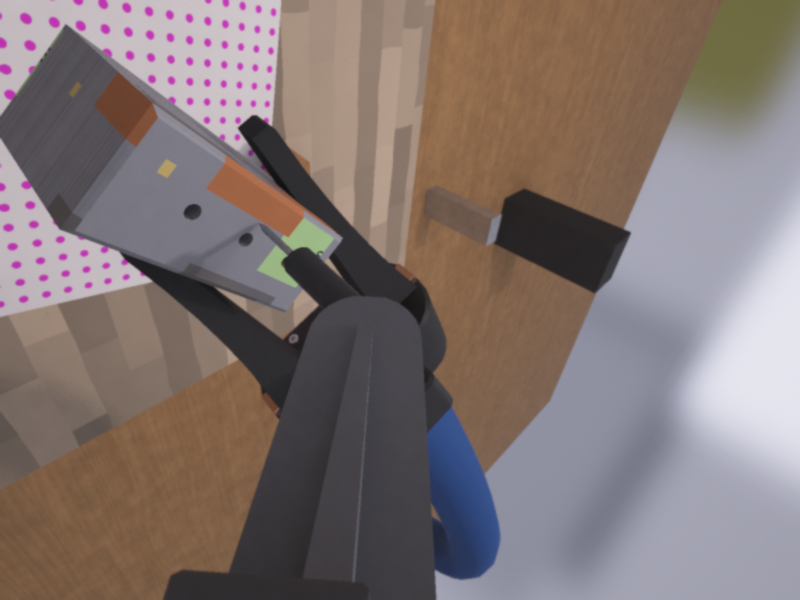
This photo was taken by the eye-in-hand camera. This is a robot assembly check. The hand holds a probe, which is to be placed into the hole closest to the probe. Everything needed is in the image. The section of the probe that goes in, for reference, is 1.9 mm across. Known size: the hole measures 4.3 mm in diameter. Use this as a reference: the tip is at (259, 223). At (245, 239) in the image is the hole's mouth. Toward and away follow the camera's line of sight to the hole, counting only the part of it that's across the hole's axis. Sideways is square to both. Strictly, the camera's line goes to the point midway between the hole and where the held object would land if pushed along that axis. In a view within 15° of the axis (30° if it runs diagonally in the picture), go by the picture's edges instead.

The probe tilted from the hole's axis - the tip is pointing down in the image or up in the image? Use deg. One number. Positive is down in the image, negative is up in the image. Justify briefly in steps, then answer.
Tip at (259, 223)
30 mm back along its center line: (326, 287)
If it were straight, that would be at (326, 287)
The difference has a component of 0.0 px up in the image
At about 4.29 px/mm, that's 0.0 / 4.29 = 0.0 mm
Its tail end leans asin(0.0 / 30) = 0° that way
Answer: 0
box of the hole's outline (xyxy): [238, 233, 253, 246]
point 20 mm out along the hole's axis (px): (287, 282)
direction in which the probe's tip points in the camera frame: [-0.66, -0.58, 0.47]
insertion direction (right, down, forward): [-0.66, -0.58, 0.47]
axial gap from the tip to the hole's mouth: 0.2 mm
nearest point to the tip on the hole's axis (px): (246, 240)
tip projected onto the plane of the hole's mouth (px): (258, 222)
